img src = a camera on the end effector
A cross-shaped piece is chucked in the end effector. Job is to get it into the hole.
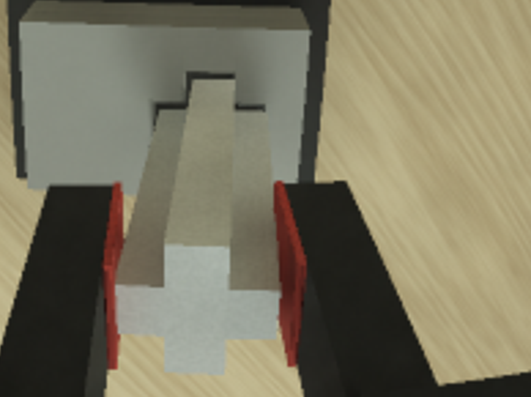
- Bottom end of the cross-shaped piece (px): (213, 129)
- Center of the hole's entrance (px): (206, 125)
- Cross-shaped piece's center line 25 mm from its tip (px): (208, 183)
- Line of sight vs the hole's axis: 25°
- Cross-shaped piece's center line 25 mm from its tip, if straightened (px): (214, 186)
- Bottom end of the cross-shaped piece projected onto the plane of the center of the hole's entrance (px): (213, 125)
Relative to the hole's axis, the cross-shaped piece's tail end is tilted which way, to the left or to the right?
Left
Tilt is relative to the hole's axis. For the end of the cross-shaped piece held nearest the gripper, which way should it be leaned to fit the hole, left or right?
right
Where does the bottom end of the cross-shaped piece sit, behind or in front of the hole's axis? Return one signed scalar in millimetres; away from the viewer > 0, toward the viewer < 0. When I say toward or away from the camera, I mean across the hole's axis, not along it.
-0.1
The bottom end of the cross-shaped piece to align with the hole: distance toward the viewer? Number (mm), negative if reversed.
-0.1
